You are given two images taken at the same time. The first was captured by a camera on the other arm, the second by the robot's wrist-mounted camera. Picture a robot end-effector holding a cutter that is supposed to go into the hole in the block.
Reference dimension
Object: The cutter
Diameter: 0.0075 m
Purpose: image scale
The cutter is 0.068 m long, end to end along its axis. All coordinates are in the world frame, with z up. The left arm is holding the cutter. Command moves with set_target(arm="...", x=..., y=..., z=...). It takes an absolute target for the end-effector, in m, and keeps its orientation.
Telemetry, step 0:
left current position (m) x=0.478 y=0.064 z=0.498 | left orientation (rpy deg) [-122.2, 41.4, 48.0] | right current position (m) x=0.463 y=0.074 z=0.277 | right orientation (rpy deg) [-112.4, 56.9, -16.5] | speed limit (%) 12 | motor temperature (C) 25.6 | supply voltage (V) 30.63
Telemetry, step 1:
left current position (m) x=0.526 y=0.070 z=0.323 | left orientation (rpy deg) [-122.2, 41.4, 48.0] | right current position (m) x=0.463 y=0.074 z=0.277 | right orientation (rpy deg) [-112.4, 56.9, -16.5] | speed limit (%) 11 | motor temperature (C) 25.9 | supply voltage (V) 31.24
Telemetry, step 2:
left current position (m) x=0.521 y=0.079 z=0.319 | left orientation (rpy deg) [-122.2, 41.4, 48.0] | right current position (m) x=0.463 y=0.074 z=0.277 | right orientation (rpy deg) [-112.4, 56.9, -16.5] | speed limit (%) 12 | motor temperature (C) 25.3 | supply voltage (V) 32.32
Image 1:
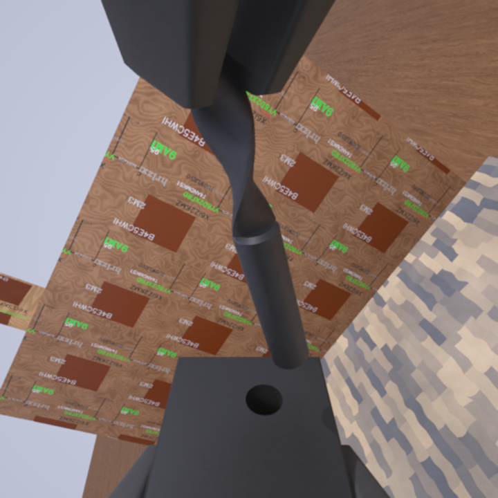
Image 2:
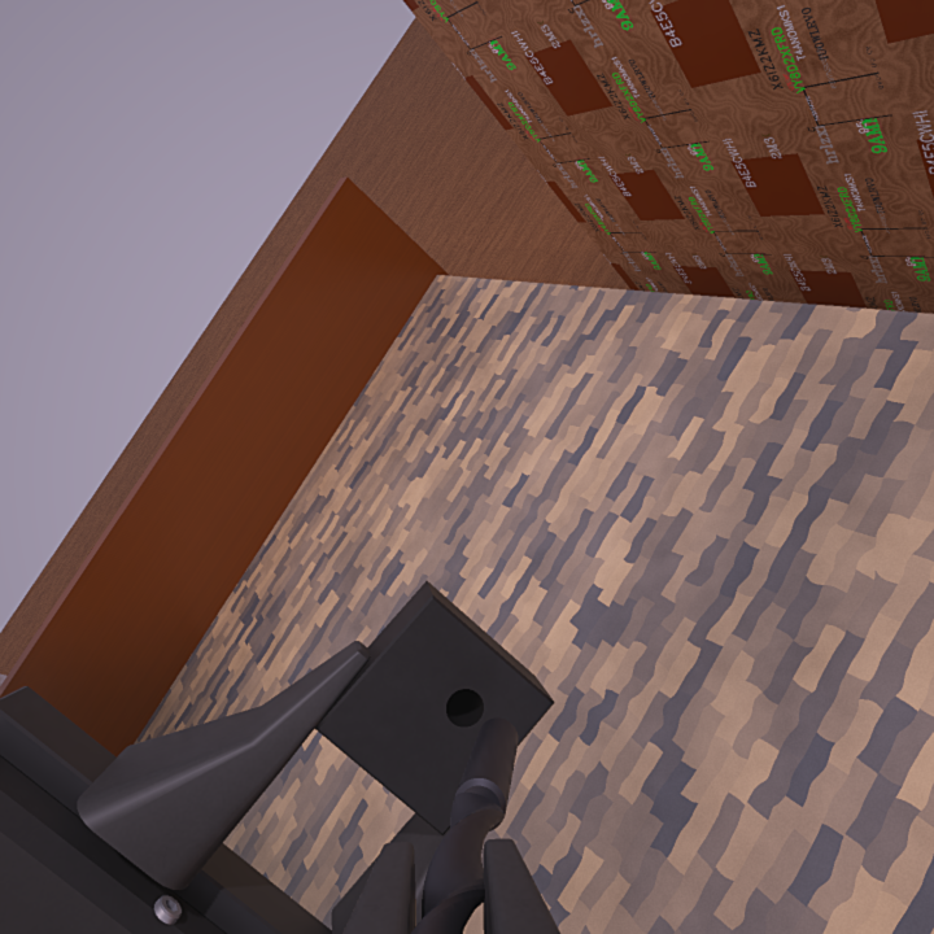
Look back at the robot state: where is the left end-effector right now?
x=0.521 y=0.079 z=0.319

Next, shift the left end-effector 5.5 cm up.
set_target(arm="left", x=0.521, y=0.079, z=0.374)

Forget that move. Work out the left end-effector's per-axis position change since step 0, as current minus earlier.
x=0.043 y=0.015 z=-0.179
